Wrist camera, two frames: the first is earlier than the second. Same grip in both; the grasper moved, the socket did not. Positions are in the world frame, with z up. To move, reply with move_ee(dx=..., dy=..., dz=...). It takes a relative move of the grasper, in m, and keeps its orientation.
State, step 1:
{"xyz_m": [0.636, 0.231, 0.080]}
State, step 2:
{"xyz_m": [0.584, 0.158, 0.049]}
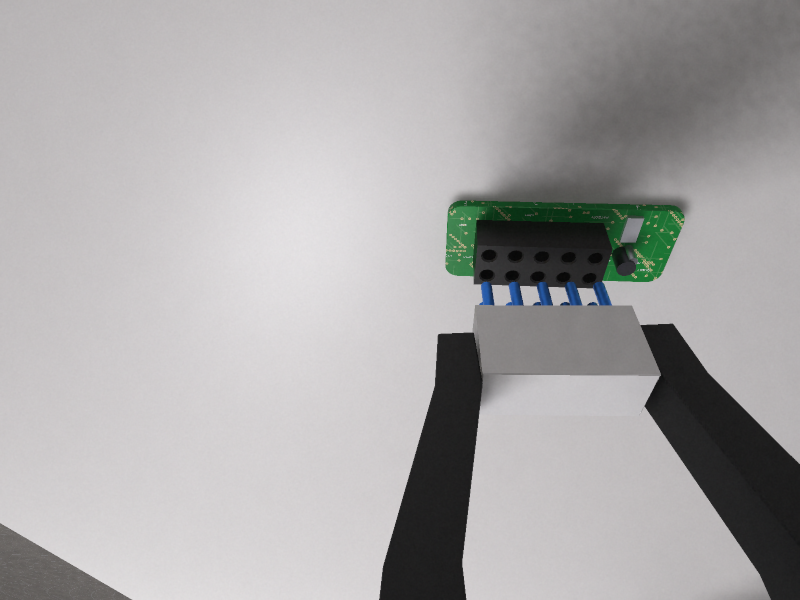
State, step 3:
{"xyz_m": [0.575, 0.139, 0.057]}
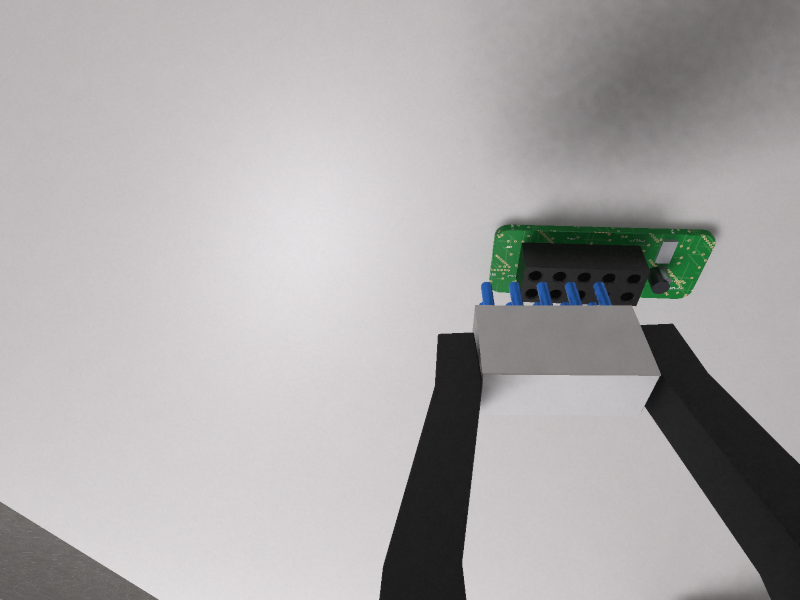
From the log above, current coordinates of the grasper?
[0.575, 0.139, 0.057]
